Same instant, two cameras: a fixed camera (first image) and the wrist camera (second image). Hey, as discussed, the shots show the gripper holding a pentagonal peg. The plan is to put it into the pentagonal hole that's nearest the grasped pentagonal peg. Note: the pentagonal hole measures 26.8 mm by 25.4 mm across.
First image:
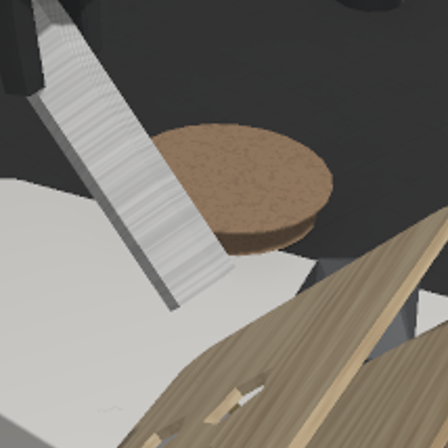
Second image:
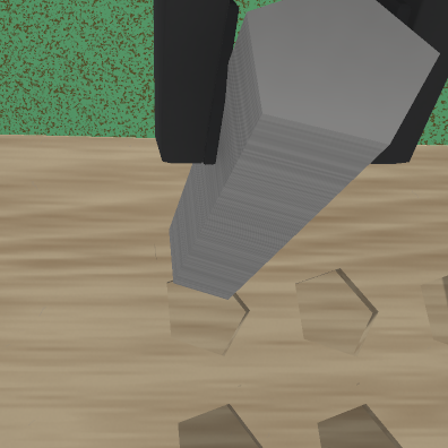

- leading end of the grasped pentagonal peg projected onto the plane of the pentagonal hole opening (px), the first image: (269, 372)
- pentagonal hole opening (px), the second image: (205, 309)
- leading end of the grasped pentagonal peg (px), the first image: (202, 290)
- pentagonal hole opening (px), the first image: (238, 398)
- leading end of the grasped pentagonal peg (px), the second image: (208, 255)

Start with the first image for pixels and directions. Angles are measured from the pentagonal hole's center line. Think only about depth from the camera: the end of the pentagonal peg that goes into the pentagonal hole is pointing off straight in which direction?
Toward the camera

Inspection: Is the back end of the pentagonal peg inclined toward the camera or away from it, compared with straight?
The back end is inclined 6.1° away from the camera.
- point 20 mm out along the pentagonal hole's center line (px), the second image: (225, 299)
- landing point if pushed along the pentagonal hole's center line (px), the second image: (178, 278)
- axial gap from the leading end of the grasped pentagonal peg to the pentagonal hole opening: 32 mm

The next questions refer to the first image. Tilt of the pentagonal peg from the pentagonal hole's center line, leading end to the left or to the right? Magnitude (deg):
5.7 degrees left

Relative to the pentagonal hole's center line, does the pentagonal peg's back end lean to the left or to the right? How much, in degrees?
5.7 degrees right

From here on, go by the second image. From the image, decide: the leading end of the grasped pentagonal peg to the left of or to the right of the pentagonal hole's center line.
left

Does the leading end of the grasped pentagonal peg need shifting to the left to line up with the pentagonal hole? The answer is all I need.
no
